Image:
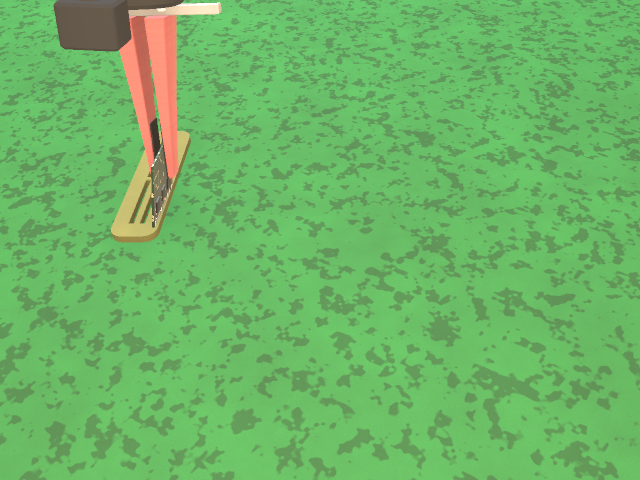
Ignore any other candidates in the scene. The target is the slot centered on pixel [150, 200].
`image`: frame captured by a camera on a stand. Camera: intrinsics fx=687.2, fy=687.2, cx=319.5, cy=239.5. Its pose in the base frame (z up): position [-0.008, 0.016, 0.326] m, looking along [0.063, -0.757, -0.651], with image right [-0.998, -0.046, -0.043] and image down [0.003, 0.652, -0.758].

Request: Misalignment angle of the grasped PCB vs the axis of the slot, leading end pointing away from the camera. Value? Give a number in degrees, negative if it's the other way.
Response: 4

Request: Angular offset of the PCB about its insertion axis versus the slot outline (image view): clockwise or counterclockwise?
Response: clockwise

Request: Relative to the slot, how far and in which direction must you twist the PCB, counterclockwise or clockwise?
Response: Twist it 3° counterclockwise.

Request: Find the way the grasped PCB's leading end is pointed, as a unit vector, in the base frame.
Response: [0.19, 0.00, -0.98]

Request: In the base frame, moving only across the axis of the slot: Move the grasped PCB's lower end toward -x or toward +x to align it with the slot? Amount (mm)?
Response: +x, 10.7 mm

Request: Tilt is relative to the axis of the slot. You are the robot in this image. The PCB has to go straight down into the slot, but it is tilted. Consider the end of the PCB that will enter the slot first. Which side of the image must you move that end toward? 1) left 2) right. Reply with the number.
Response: 2

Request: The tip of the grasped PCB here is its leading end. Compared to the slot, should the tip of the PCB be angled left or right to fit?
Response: Right.

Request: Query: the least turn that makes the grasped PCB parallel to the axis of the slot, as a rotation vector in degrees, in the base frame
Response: [0, 11, 0]

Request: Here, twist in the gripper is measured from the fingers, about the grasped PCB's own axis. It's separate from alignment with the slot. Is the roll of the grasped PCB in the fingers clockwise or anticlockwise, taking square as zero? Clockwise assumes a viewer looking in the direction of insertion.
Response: clockwise

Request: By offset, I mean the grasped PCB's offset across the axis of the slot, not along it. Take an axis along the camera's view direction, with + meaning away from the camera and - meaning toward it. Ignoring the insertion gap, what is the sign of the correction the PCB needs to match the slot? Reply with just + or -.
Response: +

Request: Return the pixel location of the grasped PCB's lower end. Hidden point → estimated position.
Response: (162, 206)

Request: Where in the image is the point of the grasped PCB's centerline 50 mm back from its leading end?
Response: (162, 148)

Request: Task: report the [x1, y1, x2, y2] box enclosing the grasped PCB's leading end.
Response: [152, 186, 172, 227]

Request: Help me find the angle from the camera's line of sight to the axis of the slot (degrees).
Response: 55°

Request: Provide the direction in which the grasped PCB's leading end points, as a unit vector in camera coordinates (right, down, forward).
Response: [-0.15, 0.74, 0.65]

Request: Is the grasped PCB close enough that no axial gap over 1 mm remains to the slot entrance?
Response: yes

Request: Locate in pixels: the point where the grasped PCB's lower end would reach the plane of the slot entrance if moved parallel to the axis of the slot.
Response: (162, 207)
